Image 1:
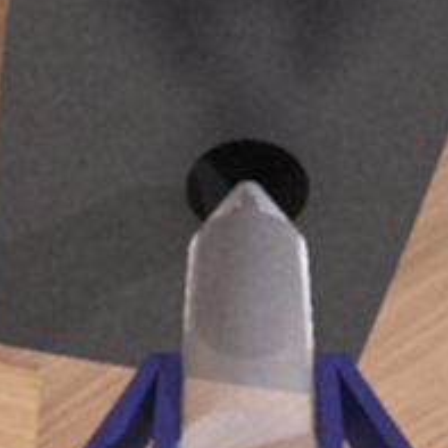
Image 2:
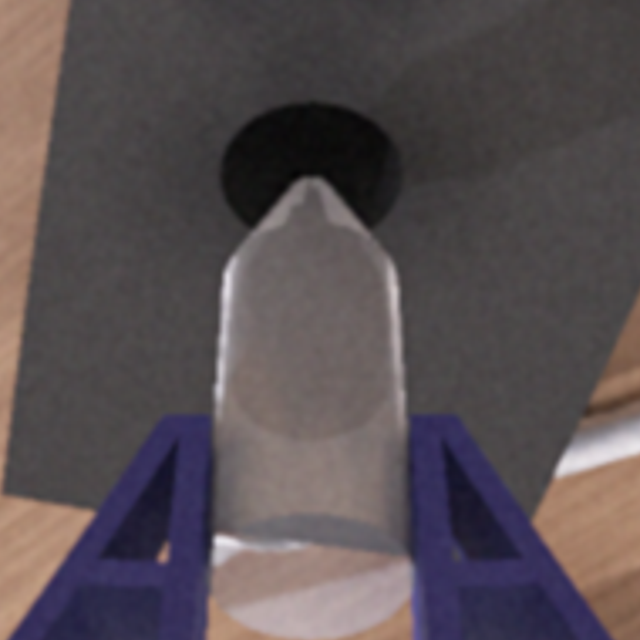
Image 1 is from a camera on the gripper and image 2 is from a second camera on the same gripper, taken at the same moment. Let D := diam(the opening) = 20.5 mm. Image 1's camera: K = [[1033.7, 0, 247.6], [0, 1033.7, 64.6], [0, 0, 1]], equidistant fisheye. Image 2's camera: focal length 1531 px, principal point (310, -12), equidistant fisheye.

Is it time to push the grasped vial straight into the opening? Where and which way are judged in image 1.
Yes. It's lined up and straight, so slide it straight in.
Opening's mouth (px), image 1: (247, 190)
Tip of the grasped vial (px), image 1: (247, 192)
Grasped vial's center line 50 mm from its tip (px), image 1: (248, 429)
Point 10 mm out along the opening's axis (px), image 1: (247, 228)
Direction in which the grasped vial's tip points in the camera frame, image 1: [0.00, -0.50, 0.87]
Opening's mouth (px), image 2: (311, 177)
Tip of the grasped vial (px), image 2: (310, 193)
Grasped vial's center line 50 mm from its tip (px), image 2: (310, 544)
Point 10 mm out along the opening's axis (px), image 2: (311, 233)
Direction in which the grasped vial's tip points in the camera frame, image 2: [0.00, -0.50, 0.87]
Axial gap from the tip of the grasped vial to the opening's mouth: 1.8 mm
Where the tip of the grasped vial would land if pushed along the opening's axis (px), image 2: (310, 183)
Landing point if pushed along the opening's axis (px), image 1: (247, 185)
